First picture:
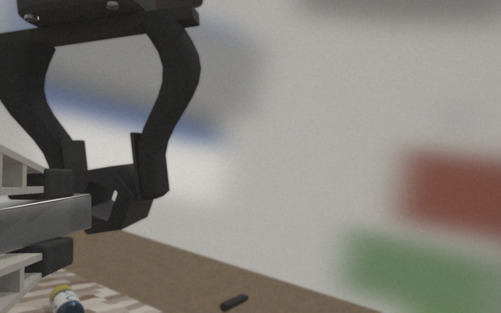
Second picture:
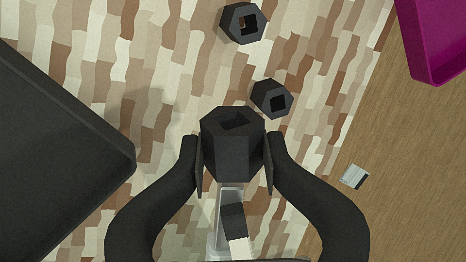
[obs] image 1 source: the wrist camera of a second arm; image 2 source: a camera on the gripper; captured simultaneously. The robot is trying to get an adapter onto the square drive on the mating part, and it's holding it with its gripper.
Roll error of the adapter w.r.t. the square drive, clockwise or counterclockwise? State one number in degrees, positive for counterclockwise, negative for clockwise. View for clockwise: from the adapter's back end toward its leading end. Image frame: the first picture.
21.2

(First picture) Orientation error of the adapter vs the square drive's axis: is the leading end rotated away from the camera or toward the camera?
Toward

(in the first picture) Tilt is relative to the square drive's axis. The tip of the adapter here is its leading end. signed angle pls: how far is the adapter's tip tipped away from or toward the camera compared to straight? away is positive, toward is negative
-7.1°

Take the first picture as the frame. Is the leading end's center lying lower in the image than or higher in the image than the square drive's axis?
Higher

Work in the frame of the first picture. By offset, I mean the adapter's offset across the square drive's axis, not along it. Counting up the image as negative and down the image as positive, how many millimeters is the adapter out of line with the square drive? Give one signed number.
-2.0 mm

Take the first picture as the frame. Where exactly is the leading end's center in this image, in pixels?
[98, 200]

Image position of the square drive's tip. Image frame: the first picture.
[78, 210]

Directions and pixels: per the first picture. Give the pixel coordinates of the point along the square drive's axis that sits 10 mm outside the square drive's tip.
[95, 206]

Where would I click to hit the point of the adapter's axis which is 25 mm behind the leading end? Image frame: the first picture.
[126, 192]

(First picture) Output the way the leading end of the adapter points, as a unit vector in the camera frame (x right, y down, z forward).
[-0.12, 0.03, -0.99]

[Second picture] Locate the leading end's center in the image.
[233, 165]

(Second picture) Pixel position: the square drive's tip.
[231, 180]

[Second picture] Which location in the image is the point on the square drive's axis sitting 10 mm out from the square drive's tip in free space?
[232, 165]

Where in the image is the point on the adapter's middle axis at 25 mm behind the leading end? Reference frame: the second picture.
[232, 123]

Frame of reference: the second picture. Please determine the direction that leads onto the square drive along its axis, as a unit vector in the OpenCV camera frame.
[-0.09, 0.84, 0.53]

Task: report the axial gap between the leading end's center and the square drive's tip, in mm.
11.5 mm

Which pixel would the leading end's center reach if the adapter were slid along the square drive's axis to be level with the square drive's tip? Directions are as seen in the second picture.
[231, 182]

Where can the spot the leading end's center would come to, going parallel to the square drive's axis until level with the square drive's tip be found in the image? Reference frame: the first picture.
[78, 204]
